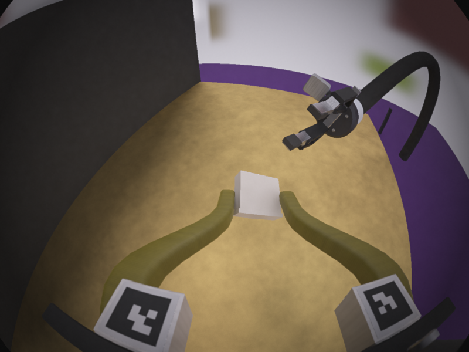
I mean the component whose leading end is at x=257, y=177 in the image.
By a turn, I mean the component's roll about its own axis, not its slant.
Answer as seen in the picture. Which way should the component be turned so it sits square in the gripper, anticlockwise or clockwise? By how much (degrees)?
24 degrees anticlockwise
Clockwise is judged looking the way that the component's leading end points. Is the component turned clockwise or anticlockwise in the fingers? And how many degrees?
24 degrees clockwise
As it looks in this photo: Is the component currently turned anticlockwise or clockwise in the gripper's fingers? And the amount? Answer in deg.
24 degrees clockwise
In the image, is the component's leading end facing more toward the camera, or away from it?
away
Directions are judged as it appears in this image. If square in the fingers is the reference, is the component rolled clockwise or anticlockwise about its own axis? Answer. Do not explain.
clockwise
